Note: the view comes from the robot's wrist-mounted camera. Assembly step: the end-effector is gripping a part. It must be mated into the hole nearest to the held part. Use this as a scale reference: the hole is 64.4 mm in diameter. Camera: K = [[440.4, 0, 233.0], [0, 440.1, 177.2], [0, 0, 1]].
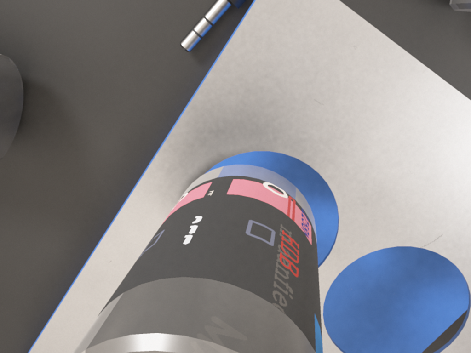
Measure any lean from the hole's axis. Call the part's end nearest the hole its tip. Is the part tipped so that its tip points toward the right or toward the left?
Its tip points toward the right.

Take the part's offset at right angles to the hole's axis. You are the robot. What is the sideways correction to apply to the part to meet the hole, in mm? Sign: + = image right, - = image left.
+7.0 mm

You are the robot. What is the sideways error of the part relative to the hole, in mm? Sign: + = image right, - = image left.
-7.0 mm

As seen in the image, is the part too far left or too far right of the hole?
Too far left
